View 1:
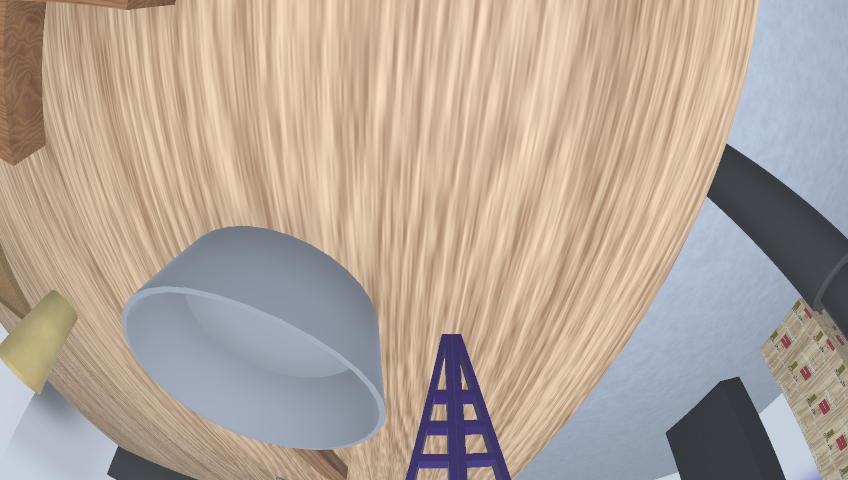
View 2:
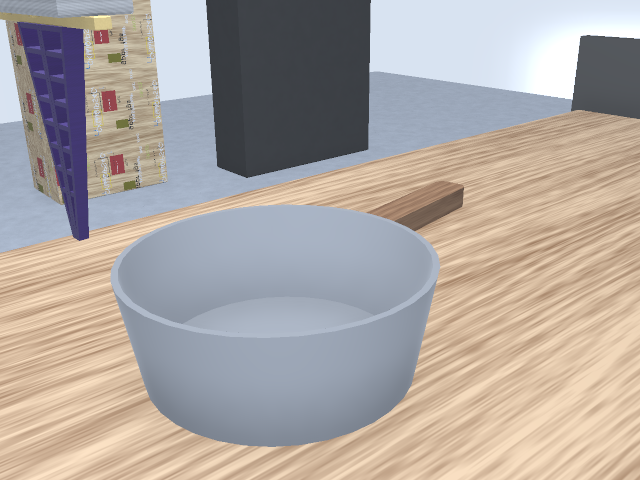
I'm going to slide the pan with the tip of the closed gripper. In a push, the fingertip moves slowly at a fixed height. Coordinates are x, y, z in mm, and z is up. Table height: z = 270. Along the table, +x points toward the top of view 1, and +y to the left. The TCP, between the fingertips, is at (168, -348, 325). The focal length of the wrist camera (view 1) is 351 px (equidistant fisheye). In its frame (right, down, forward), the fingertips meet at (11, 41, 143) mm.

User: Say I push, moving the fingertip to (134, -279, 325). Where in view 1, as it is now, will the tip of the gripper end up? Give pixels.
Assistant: (310, 374)

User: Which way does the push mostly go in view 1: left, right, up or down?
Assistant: left

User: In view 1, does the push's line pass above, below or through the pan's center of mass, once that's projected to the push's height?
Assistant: Through it

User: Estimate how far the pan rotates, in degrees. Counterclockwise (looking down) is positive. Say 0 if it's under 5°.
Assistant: 0
